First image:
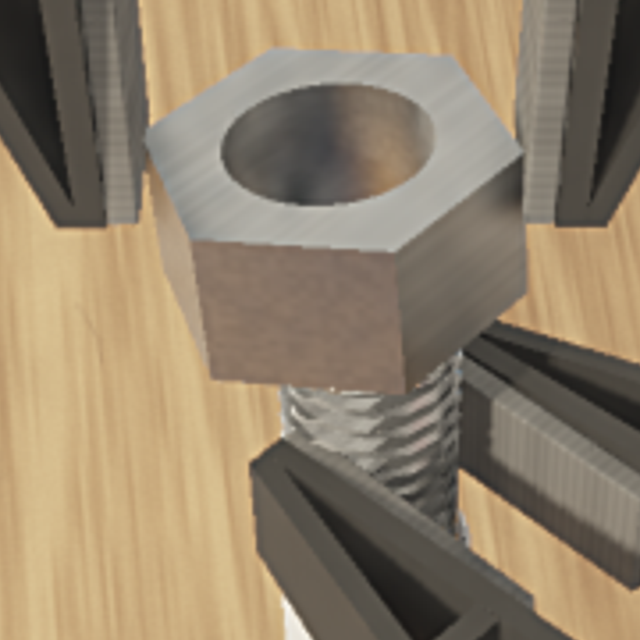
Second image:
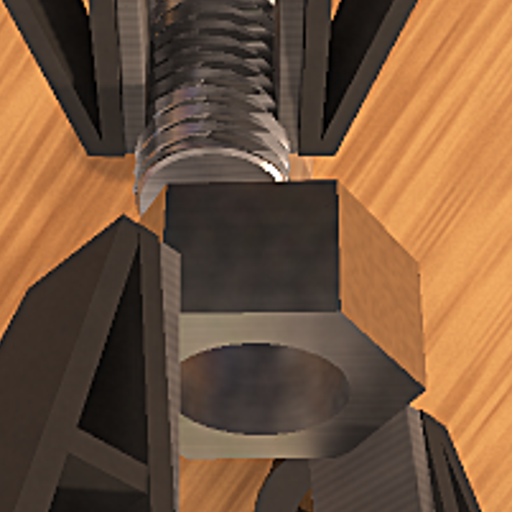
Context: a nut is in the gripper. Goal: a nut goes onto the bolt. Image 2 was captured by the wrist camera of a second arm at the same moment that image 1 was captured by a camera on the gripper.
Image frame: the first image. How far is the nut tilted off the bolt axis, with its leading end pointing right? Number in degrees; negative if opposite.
2
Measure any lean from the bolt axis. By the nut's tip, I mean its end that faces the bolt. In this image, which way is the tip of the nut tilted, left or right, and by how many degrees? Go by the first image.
Right, 2 degrees
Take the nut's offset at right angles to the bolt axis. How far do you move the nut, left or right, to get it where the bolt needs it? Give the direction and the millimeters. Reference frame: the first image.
2 mm right
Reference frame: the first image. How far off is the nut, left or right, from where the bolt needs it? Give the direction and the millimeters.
2 mm left
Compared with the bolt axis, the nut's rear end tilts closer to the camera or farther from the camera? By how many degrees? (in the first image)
Farther, 5 deg
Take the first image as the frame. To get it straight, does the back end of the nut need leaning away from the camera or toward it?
Toward the camera
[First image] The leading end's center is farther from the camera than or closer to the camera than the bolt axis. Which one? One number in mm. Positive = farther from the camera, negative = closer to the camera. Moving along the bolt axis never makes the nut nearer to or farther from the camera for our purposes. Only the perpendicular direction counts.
-4
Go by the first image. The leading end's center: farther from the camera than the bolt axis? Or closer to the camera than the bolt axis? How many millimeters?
Closer, 4 mm
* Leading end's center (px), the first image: (342, 283)
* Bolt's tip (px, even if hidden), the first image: (367, 324)
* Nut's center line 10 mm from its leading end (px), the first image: (332, 181)
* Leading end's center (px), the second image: (259, 262)
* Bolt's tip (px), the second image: (212, 205)
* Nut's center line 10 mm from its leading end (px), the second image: (258, 355)
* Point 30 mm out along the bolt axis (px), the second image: (211, 469)
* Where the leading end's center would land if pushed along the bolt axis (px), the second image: (257, 191)
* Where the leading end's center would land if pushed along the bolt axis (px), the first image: (346, 362)
